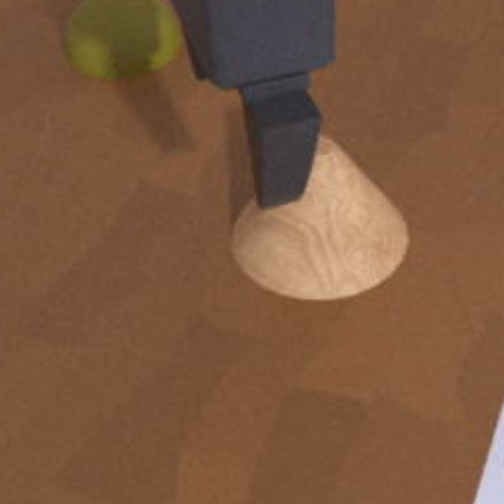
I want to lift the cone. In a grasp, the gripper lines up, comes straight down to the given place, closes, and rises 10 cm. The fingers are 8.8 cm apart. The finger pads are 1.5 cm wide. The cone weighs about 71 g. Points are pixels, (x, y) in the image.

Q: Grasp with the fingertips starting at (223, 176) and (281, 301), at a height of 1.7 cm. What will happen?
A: A finger catches its edge, and pushes it aside.
